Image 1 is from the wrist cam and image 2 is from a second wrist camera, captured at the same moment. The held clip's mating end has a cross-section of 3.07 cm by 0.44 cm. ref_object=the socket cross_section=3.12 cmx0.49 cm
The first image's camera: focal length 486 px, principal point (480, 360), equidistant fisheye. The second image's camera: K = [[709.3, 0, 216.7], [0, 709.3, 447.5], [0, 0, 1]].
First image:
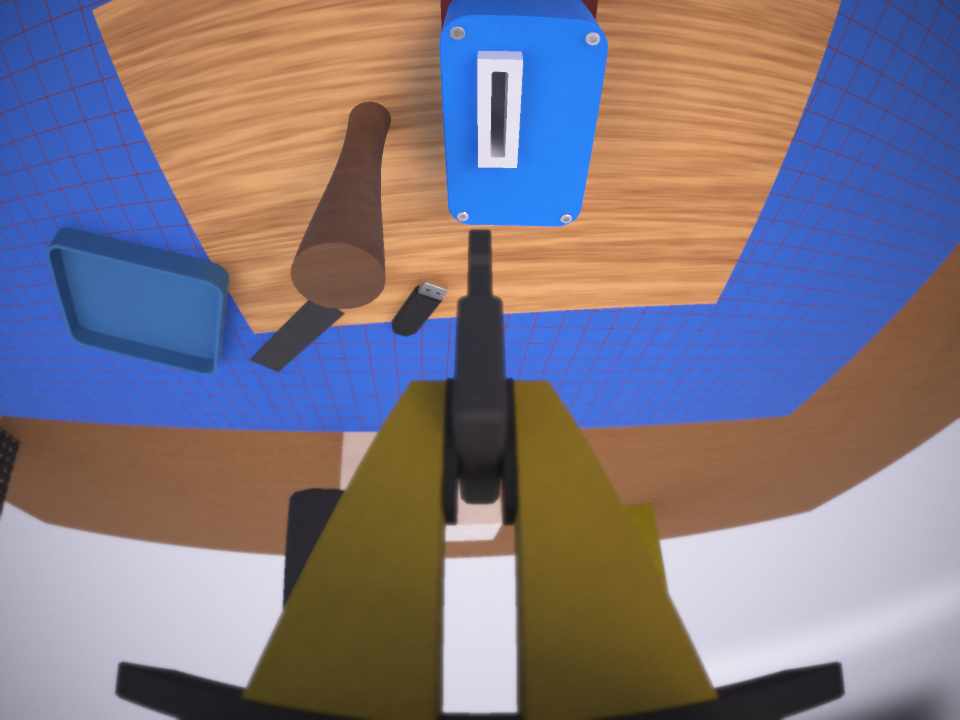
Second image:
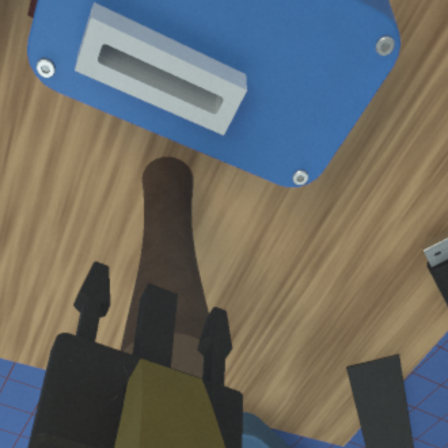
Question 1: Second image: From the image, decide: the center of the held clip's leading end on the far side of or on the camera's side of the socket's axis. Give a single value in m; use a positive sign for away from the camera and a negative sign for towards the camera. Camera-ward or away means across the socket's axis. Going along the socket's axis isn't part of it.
0.006
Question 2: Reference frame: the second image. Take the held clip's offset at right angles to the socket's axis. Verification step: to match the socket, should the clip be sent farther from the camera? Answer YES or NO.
NO
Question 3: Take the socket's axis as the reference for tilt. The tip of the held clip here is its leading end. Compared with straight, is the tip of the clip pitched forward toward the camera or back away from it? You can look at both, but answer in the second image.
The tip is pitched back away from the camera.
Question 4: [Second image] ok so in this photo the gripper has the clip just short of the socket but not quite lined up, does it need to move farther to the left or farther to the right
farther to the left
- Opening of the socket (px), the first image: (498, 116)
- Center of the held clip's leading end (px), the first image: (480, 280)
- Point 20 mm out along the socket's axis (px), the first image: (500, 149)
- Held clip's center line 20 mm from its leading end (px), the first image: (480, 355)
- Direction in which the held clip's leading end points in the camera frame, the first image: [0.00, -0.80, 0.60]
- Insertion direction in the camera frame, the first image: [0.01, -0.83, 0.55]
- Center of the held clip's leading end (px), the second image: (159, 294)
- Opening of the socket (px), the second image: (162, 80)
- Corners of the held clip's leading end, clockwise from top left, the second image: (94, 260), (228, 311), (218, 325), (87, 276)
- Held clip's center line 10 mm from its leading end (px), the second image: (154, 330)
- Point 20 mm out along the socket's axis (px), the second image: (159, 127)
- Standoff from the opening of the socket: 0.067 m
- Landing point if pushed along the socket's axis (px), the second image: (168, 104)
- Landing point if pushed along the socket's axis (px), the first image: (482, 126)
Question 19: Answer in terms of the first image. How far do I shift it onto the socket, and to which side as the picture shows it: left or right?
5 mm to the right
